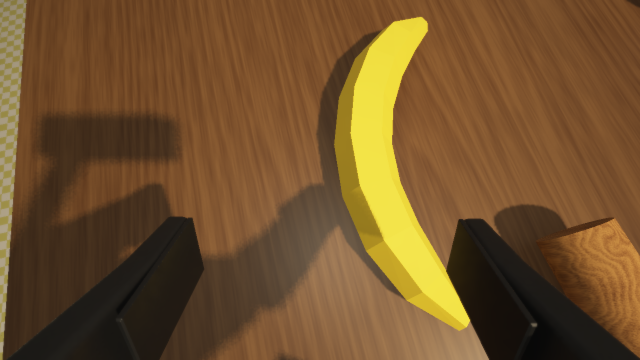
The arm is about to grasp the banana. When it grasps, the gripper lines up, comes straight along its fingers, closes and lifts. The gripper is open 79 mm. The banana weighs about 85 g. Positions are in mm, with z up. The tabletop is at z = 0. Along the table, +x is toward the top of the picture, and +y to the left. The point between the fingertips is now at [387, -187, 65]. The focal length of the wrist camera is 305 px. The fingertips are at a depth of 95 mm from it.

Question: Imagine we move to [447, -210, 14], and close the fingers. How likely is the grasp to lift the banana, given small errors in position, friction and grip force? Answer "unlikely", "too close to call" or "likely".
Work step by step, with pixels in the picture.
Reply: Open fingertips: [292, 141] and [440, 141]
Their height above the table: 14 mm
Way in: clear.
The fingers overlap it by 28 mm from their tips.
Width at the pads: 31 mm
Once gripped, the pads press on it about 5° from head-on.
Weight: about 85 g
Center of mass: [382, 144]
The pads can hold that.
Answer: likely

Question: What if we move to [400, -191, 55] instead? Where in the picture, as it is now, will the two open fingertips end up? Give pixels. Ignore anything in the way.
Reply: [223, 210] and [446, 212]

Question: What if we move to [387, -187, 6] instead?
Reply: [245, 257] and [403, 258]
